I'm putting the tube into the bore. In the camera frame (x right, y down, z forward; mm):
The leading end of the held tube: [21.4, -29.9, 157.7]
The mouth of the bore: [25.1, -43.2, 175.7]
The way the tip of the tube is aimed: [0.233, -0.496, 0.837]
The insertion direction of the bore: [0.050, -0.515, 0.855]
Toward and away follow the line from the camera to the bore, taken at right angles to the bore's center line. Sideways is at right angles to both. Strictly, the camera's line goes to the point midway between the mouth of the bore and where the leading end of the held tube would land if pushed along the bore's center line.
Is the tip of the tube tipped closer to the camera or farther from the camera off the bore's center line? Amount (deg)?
3° farther
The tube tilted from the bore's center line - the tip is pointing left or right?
Right
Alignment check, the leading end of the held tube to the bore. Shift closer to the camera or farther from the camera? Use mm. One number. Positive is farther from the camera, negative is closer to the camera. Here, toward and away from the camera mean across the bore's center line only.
-1.3
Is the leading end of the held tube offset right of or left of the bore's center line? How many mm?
3.0 mm left
